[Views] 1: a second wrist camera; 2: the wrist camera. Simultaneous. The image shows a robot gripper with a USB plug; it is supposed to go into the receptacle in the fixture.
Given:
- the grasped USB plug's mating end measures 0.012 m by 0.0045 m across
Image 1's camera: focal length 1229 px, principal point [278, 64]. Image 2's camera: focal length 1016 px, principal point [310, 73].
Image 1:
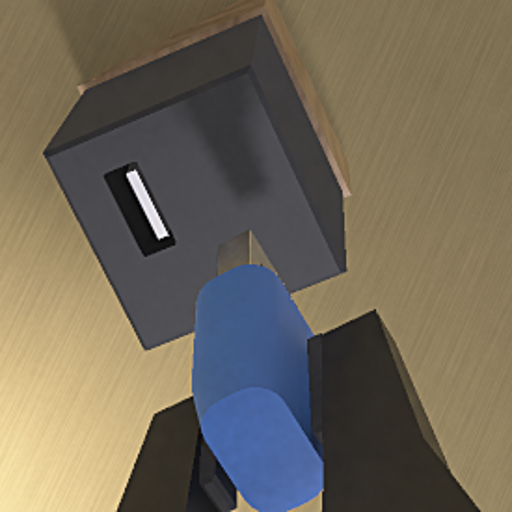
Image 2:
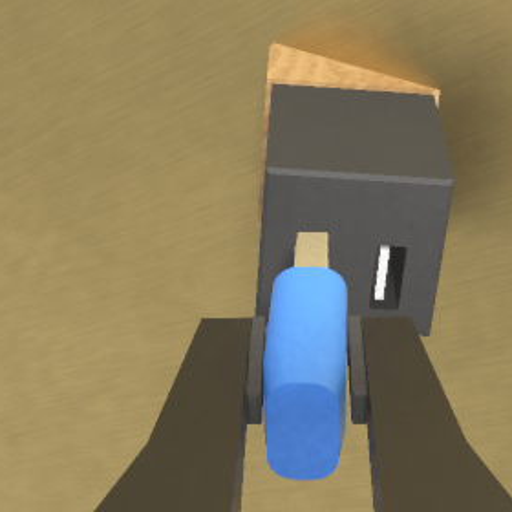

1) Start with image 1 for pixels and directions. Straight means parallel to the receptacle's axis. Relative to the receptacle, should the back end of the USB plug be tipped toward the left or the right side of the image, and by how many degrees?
Toward the left side, 4 degrees
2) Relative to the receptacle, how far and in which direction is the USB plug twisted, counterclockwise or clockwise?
It's twisted 5° counterclockwise.
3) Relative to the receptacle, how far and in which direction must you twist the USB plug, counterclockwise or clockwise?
Twist it 5° clockwise.
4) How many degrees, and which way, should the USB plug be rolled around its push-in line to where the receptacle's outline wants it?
5° clockwise.
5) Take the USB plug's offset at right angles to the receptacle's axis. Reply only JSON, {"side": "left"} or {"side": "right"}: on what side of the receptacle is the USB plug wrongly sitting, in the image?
{"side": "right"}
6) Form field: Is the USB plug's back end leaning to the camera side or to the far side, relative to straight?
The back end leans 2° to the far side.
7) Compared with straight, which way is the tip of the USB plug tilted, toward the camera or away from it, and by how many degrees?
Toward the camera, 2°
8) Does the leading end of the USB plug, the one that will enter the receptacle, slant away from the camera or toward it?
toward
